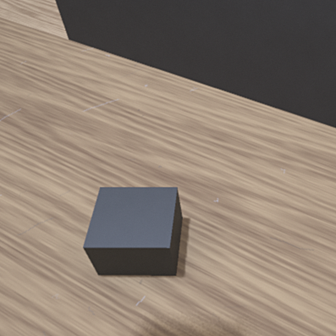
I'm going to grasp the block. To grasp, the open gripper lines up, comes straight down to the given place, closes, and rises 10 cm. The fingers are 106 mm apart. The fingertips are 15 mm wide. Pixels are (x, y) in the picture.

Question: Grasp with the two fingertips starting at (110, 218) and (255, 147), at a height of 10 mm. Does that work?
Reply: No.
